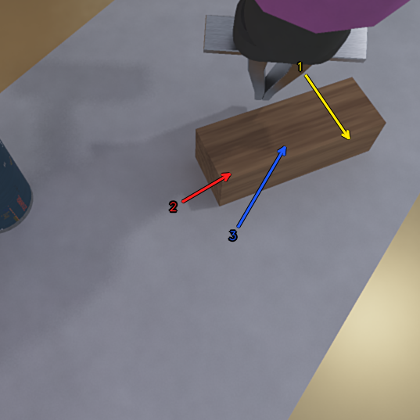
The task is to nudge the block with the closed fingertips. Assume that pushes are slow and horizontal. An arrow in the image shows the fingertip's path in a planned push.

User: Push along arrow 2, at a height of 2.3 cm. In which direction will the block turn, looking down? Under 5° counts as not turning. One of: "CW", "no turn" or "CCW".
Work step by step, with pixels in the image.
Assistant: The push goes from [182, 201] to [229, 174].
In the image, it goes mostly right.
The center of mass is at [287, 140].
The push's line passes through the center of mass.
Pushing right, through the center of mass, slides it with almost no turn.
Answer: no turn
